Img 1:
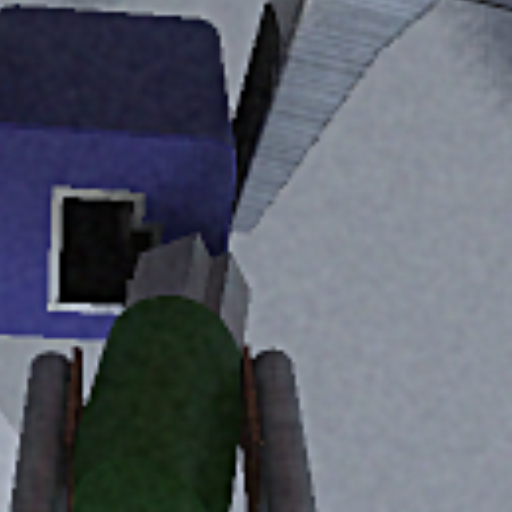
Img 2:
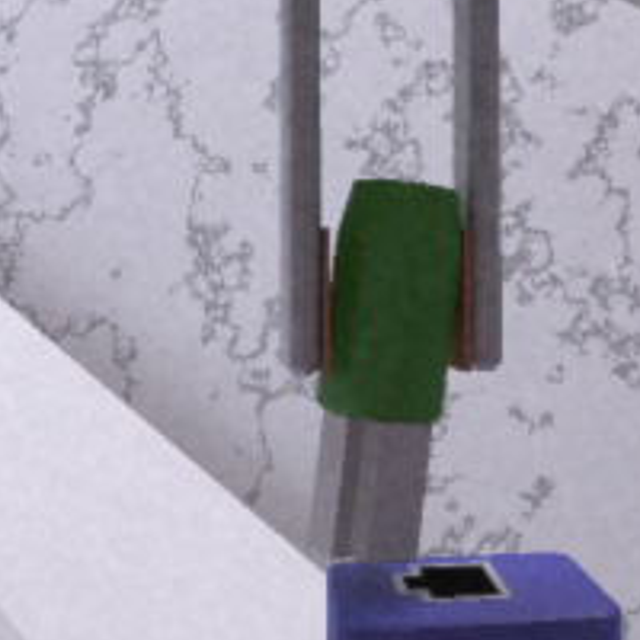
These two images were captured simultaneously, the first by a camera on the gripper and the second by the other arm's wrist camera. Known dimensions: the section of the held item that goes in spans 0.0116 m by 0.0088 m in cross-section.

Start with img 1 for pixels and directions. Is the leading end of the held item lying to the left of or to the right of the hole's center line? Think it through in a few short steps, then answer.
Leading end at (193, 288), hole at (95, 252)
Gap along the axis ≈ 3.3 mm
Pushed straight in, it lands at (192, 273)
Its miss has a component of 97.3 px to the right
Scale that way ≈ 9.44 px/mm
Offset = 97.3 / 9.44 = 10.3 mm
Answer: right
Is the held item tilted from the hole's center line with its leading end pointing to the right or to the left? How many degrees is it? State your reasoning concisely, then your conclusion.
Leading end at (193, 288)
30 mm back along its center line: (158, 448)
If it were straight, that would be at (201, 449)
The difference has a component of 43.1 px to the left
At about 11.6 px/mm, that's 43.1 / 11.6 = 3.7 mm
Its tail end leans asin(3.7 / 30) = 7° that way, so its leading end points to the right
Answer: right, 7°
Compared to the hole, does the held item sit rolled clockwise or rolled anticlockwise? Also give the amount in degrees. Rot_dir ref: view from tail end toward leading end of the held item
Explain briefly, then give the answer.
Across its leading end, its midline runs from (155, 302) to (231, 274)
Matched to the hole, that would run from (151, 283) to (234, 293)
So it's rolled about 30° anticlockwise
Answer: anticlockwise, 30°
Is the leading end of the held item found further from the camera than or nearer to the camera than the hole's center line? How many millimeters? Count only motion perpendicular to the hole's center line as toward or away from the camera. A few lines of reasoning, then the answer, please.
Img 1: leading end at (193, 288), hole at (95, 252)
Img 2: leading end at (361, 550), hole at (458, 581)
Let g be the gap along the axis, d the offset away from img 1's camera, and s the offset to the right in img 1
s ≈ 10.3 mm
In img 1 it looks 2.9 mm out along the axis: 0.44 g + 0.89 d - 0.07 s = 2.9
In img 2 it looks 3.2 mm out along the axis: 0.96 g + 0.26 d - 0.06 s = 3.2
Solving: g = 3.3 mm, d = 2.4 mm
Answer: further, 2.4 mm
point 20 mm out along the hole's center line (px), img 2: (457, 397)
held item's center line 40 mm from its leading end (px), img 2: (405, 189)
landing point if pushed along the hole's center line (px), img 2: (361, 581)
